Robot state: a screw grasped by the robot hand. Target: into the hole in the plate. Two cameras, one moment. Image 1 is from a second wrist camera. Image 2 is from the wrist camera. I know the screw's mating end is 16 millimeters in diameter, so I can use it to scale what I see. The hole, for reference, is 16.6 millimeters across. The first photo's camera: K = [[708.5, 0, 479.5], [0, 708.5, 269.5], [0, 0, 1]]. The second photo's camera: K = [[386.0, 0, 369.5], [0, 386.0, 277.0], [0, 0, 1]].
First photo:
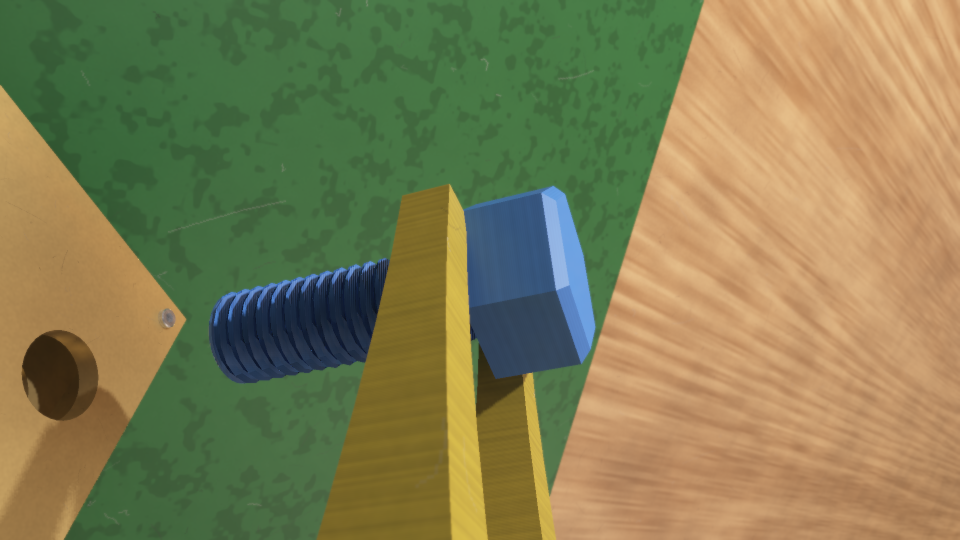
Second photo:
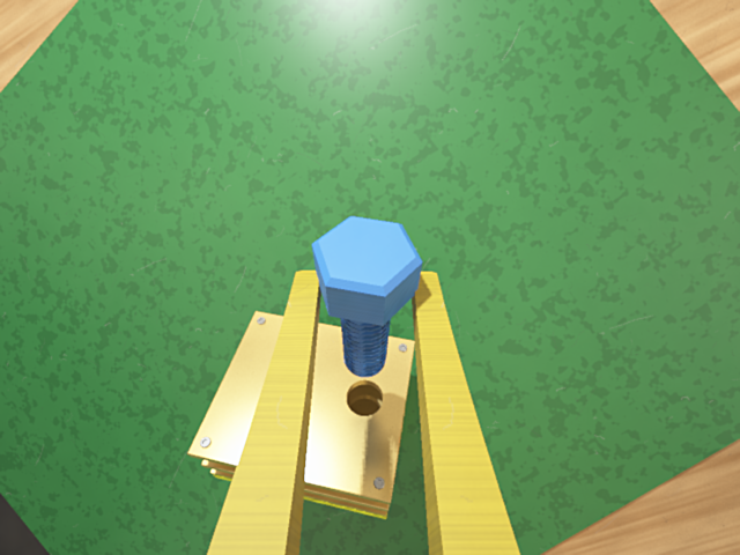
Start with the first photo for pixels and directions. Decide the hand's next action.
It's lined up and straight, so push it straight in.
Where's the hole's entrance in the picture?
(62,374)
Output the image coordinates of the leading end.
(236,338)
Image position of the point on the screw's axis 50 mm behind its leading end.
(519,280)
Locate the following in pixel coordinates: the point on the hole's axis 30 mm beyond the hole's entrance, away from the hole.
(202,345)
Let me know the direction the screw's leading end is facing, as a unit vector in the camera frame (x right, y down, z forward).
[-0.95, 0.20, 0.25]
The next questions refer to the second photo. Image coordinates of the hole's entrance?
(364,397)
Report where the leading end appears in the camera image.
(365,358)
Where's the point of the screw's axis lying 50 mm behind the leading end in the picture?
(366,271)
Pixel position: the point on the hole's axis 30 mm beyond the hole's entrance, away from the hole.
(364,367)
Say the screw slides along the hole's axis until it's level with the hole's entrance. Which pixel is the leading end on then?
(364,397)
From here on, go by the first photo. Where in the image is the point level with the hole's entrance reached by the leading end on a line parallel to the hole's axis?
(62,374)
